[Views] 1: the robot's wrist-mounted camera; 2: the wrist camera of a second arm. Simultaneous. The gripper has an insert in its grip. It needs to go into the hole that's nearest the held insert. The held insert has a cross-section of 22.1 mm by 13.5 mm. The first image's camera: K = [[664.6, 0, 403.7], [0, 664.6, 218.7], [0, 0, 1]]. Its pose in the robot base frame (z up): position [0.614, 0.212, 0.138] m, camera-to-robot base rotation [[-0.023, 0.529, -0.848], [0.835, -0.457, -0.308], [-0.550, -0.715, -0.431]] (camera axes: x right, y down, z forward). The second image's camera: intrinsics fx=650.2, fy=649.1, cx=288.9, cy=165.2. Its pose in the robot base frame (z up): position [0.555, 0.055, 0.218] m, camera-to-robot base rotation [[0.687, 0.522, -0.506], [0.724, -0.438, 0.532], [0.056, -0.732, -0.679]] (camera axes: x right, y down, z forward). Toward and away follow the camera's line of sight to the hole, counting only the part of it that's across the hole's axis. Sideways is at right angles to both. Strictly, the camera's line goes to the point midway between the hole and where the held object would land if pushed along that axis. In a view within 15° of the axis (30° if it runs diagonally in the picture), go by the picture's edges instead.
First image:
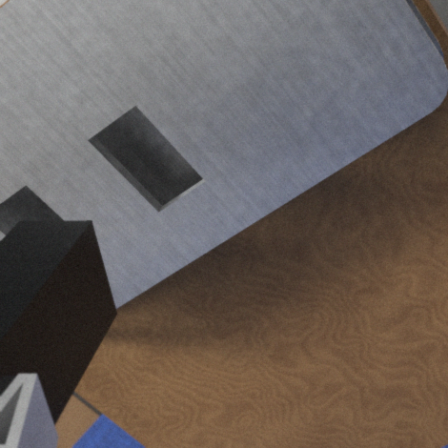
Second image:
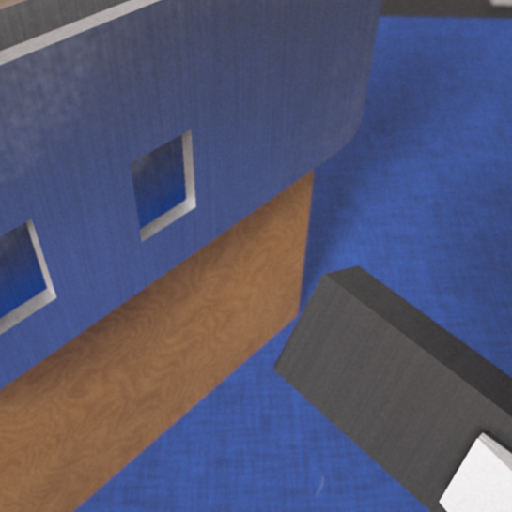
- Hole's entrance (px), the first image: [147, 161]
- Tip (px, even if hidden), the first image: [71, 267]
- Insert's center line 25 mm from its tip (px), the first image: [9, 354]
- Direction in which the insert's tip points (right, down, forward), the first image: [-0.02, -0.50, 0.86]
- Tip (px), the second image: [315, 314]
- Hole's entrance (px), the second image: [165, 187]
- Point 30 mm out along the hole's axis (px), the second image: [257, 261]
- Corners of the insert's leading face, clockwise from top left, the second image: [322, 274], [354, 266], [308, 350], [274, 365]
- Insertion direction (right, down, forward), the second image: [-0.73, -0.50, 0.48]
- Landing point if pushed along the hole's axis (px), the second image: [162, 190]
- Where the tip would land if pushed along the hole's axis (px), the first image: [146, 164]
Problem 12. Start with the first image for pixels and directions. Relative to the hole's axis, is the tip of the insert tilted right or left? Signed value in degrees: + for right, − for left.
0
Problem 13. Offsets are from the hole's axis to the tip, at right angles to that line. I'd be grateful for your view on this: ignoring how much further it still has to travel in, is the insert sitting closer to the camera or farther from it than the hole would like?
farther
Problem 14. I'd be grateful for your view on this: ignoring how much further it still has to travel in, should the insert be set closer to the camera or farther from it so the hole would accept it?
closer
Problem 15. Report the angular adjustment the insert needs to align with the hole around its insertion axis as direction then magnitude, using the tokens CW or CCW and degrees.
CCW 33
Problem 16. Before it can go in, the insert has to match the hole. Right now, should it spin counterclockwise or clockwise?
counterclockwise
